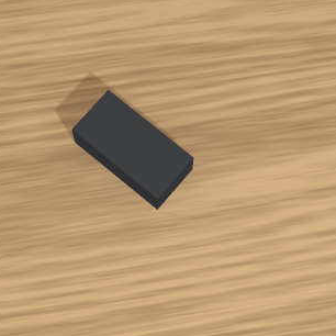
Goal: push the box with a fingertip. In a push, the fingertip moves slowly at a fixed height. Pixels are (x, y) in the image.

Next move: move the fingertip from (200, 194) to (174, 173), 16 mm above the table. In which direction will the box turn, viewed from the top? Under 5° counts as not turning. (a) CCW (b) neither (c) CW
b
